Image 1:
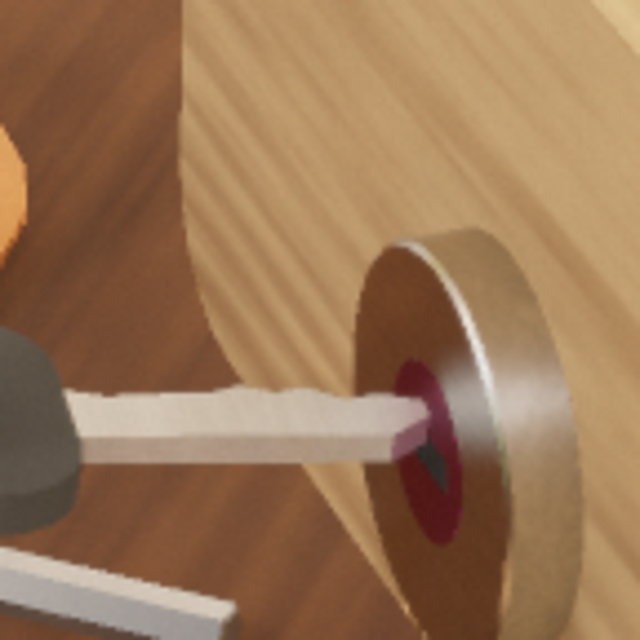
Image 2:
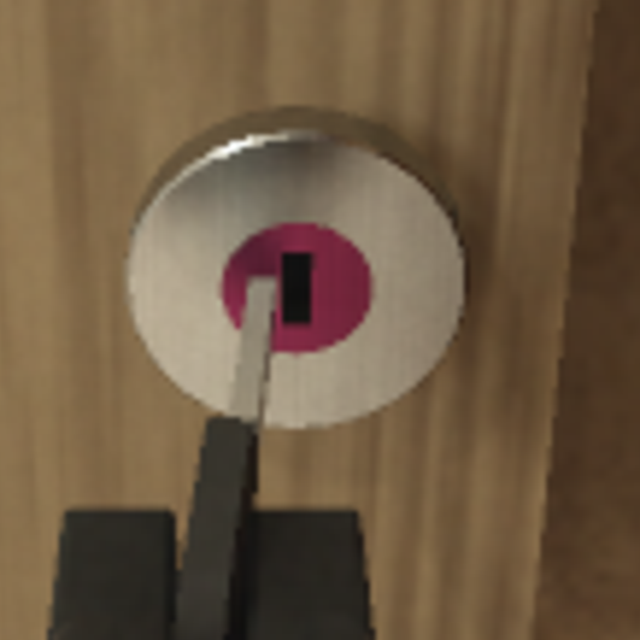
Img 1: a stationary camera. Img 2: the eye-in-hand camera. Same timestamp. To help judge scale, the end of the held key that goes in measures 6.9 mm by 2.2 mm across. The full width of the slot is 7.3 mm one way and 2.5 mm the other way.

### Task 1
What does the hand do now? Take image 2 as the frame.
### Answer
Tilt the held key's back end 5.8 degrees to the right and 8.4 degrees nearer to the camera, pivoting on its tip. Shift the held key 0.0026 m to the right. Then guide it straight in.
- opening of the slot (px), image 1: (427, 452)
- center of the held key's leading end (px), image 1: (424, 421)
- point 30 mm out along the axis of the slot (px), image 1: (4, 527)
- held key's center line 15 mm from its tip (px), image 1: (205, 423)
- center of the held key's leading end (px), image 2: (265, 289)
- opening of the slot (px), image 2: (296, 289)
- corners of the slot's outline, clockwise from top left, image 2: (282, 251), (313, 251), (311, 326), (281, 325)
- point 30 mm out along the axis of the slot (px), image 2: (305, 504)
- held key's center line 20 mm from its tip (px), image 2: (241, 454)
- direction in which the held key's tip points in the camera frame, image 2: [0.11, -0.60, 0.80]
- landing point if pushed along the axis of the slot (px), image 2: (265, 286)
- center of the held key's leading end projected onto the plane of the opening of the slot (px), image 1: (430, 420)
